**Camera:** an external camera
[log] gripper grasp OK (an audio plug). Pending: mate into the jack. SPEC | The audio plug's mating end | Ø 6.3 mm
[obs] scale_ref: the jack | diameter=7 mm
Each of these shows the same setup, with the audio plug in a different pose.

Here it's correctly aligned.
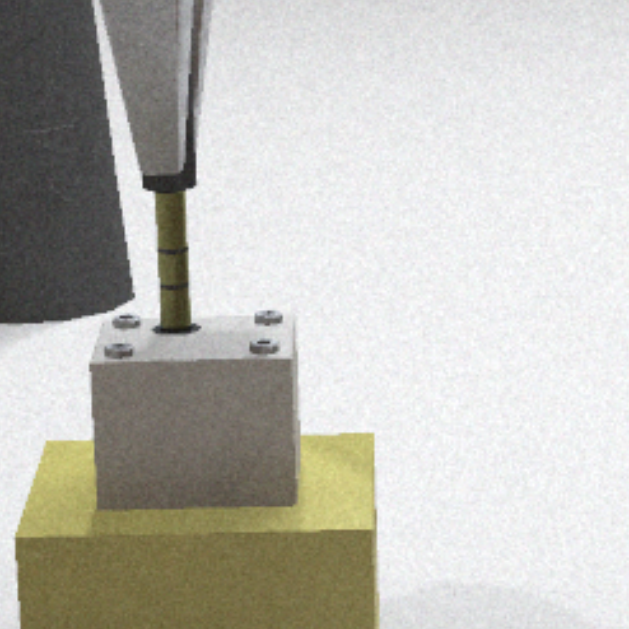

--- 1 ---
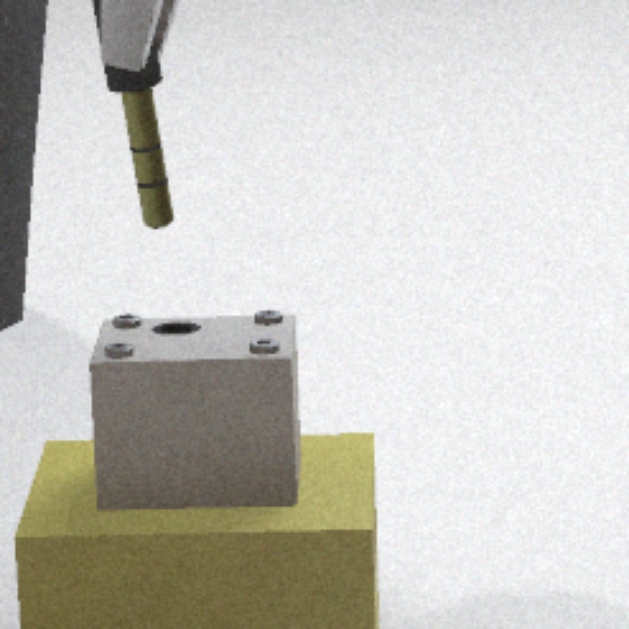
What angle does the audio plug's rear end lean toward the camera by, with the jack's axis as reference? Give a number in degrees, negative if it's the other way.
5
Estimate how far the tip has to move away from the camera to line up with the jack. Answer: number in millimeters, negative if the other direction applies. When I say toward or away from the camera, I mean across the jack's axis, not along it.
4.9
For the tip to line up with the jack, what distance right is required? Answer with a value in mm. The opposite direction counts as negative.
2.4
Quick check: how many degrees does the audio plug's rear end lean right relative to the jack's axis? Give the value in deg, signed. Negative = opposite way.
-7
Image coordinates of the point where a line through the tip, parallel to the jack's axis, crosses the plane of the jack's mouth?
(165, 335)
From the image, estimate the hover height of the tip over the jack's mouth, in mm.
23.3

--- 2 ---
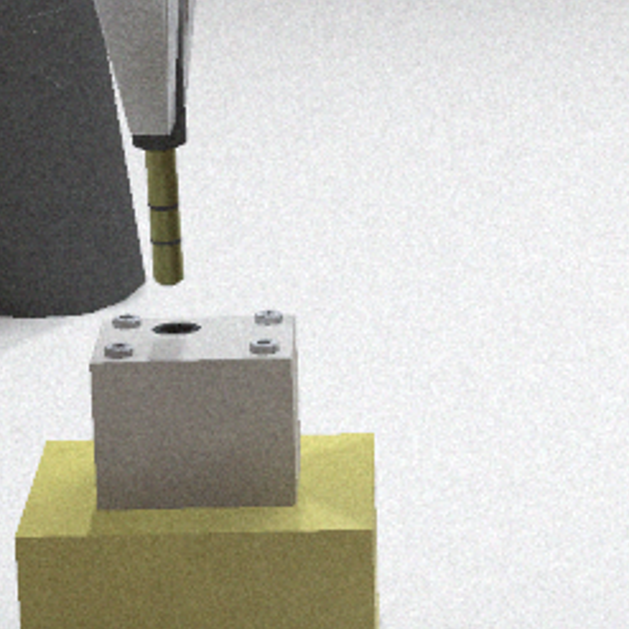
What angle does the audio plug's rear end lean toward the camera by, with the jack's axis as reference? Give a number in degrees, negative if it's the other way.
5
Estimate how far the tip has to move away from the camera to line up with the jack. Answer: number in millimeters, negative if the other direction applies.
2.7
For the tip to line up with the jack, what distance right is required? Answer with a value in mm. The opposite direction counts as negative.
1.0
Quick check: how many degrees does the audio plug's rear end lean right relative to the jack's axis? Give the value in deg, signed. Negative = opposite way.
-1
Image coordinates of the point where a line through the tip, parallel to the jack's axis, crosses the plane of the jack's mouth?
(171, 332)
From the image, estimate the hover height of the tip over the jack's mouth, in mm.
10.6

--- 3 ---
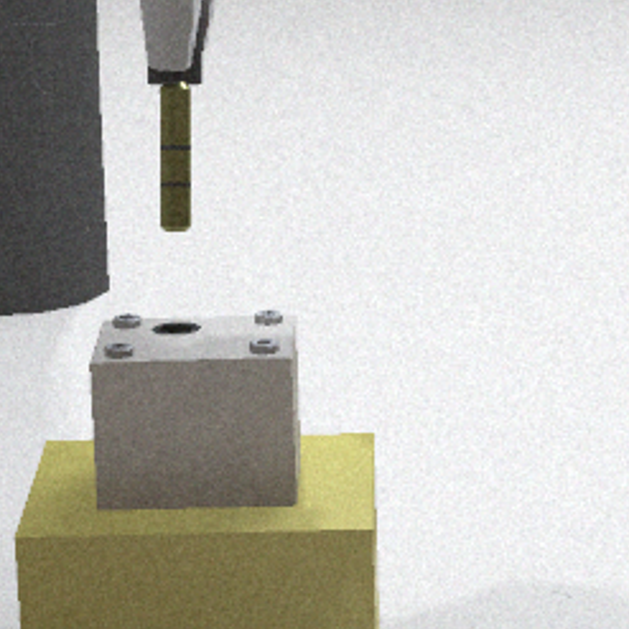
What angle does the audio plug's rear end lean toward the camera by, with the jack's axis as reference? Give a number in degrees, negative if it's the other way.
-15
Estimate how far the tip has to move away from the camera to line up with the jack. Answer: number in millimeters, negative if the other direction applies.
3.8
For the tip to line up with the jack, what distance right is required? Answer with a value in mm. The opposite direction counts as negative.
-0.9
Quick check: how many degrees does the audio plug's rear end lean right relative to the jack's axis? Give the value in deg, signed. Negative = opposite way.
2
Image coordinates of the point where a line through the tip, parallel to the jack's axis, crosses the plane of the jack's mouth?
(180, 333)
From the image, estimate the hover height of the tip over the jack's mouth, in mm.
21.4

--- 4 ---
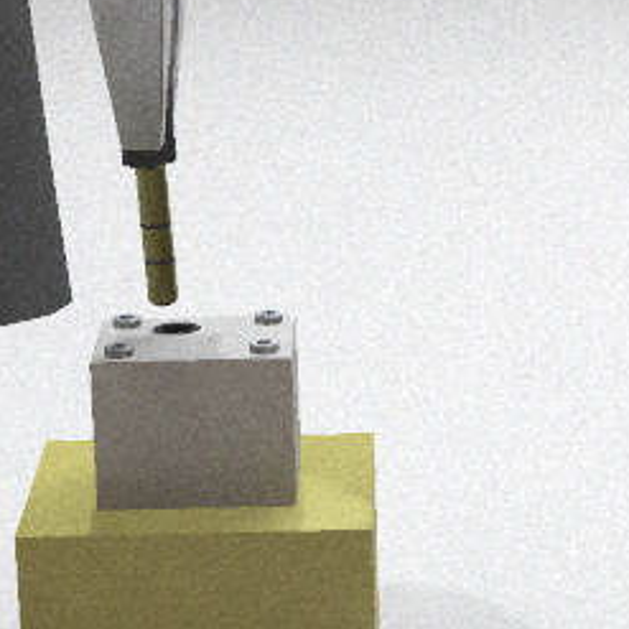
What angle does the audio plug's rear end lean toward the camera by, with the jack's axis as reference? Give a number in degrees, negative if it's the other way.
0
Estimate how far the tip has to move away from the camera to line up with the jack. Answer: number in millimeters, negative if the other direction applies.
-0.4
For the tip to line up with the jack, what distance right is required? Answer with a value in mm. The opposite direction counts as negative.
2.3
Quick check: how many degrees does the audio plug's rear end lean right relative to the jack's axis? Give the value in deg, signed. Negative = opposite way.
-3
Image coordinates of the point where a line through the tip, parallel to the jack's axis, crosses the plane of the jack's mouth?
(165, 328)
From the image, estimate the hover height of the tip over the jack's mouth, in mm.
5.4

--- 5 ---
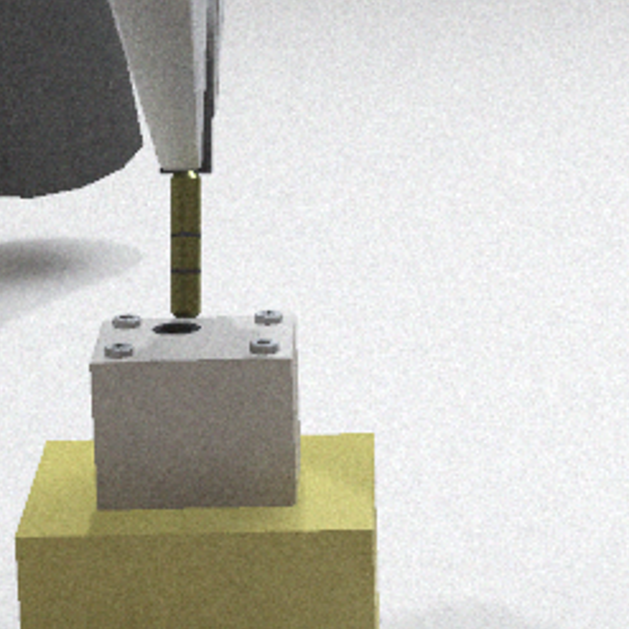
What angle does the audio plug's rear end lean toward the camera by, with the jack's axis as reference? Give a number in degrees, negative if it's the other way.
-18
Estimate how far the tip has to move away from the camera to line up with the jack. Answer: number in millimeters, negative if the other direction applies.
-5.4
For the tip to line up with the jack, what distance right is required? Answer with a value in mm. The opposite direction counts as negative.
-2.0
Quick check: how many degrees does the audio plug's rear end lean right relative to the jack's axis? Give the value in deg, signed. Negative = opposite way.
3
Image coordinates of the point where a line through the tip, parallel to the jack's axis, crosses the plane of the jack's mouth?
(185, 321)
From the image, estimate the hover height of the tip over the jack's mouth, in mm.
0.8

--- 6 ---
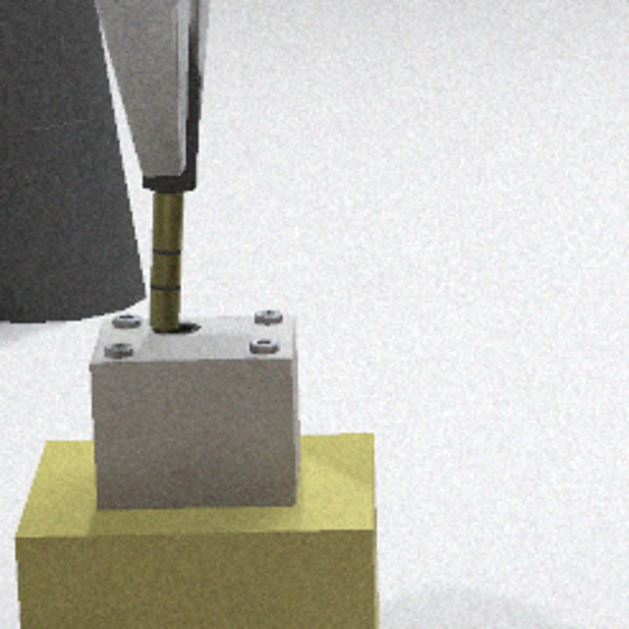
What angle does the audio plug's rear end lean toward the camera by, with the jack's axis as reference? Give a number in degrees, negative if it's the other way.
-1
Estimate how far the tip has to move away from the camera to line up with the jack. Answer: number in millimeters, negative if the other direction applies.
1.8
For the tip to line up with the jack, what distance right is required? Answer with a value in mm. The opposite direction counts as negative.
2.5
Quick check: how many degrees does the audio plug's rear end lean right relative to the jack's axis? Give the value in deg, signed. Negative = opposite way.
5
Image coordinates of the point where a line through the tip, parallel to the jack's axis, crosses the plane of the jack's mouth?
(164, 331)
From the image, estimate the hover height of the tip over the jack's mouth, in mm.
0.3
